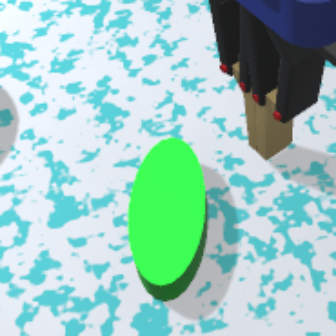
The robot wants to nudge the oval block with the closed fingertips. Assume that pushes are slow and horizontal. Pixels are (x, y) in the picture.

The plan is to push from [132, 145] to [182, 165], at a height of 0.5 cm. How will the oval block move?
It slides, and turns clockwise by about 20° (seen from above).
